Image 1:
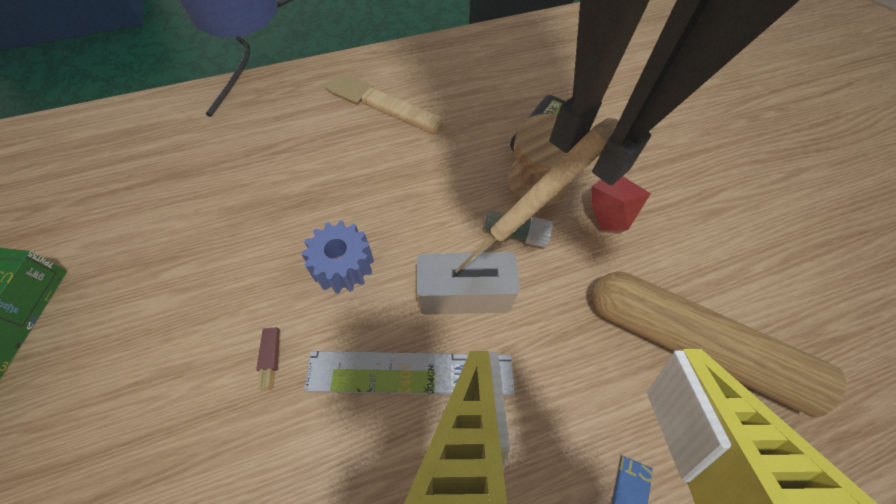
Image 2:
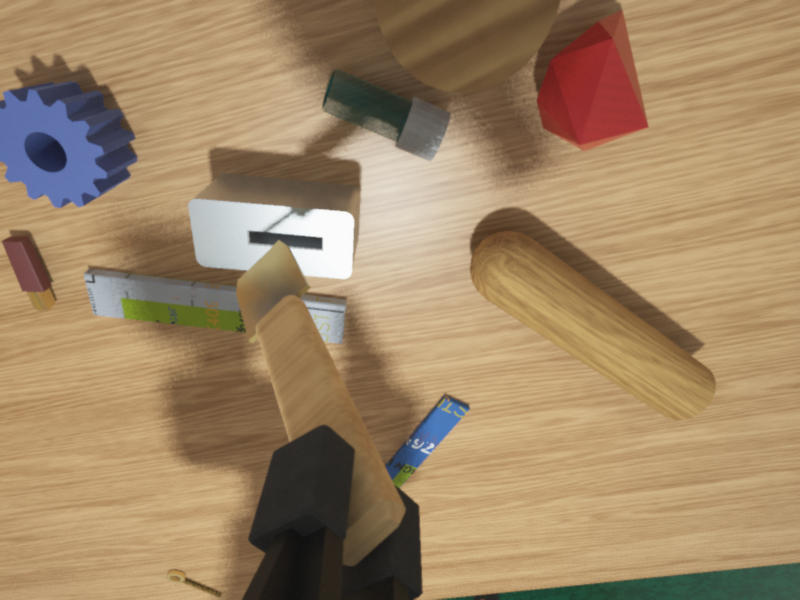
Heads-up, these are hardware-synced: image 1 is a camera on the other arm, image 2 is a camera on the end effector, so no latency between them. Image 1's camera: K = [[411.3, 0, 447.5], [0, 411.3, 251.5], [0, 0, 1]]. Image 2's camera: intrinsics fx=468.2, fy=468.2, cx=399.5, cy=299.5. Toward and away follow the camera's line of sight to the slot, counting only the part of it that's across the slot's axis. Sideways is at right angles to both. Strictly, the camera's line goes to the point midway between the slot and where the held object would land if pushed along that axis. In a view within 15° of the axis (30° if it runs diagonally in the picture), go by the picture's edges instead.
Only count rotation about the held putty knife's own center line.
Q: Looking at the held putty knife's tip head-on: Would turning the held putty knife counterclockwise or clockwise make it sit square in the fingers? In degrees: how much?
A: 4° counterclockwise
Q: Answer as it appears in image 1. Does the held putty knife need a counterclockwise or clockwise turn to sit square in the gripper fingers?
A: Clockwise
